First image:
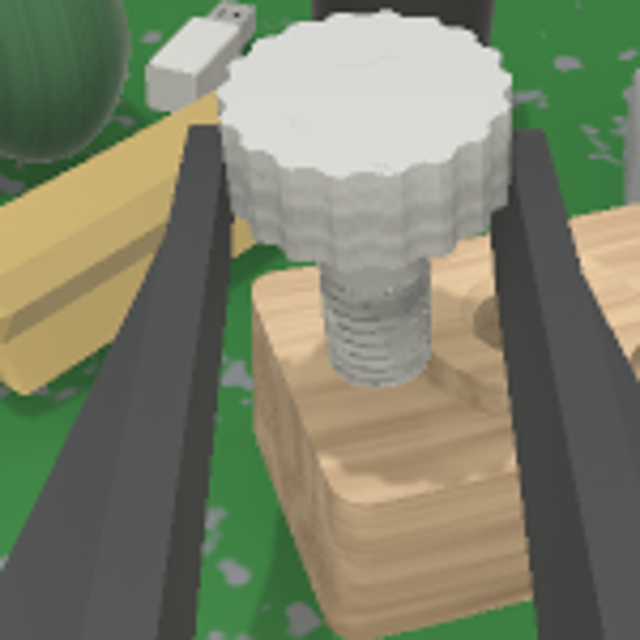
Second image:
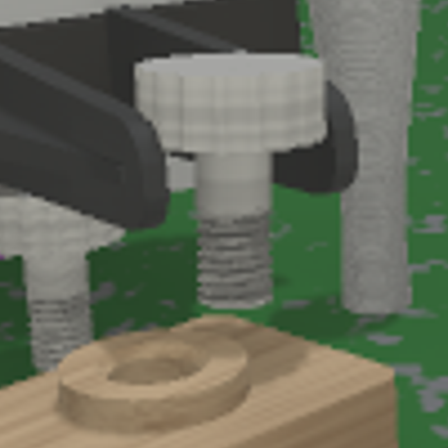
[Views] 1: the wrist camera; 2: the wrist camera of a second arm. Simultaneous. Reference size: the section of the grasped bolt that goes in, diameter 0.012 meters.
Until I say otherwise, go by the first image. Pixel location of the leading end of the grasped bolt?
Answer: [379, 353]
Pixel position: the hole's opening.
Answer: [529, 311]
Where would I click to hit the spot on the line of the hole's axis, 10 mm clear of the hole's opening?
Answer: [537, 247]
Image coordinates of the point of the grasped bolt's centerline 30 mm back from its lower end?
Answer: [367, 143]
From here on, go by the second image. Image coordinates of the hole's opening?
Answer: [152, 363]
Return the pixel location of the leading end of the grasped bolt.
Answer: [235, 300]
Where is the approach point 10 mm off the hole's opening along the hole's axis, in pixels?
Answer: [147, 298]
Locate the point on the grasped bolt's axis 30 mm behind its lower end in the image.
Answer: [231, 108]
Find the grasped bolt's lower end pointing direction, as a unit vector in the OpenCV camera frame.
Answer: [0.01, 0.98, 0.18]
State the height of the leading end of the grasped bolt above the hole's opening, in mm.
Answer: 3 mm
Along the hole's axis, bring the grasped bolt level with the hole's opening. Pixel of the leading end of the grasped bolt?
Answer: [236, 317]
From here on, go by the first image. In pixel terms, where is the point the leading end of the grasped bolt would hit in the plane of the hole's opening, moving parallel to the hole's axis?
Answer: [378, 371]
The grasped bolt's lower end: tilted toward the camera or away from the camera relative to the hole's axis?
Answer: Away
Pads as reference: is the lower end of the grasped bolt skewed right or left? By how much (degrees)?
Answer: Right, 4.4°
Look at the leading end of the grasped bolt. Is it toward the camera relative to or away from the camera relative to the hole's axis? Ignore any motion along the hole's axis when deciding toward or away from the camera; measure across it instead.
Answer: Toward
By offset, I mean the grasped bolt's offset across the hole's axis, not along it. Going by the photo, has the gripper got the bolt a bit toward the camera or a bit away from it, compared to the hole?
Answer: A bit toward the camera, 13 mm.
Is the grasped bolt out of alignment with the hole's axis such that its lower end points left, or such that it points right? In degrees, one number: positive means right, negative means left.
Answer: 3.8
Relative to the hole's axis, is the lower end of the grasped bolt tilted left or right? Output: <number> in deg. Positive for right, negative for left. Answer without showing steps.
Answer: 3.8
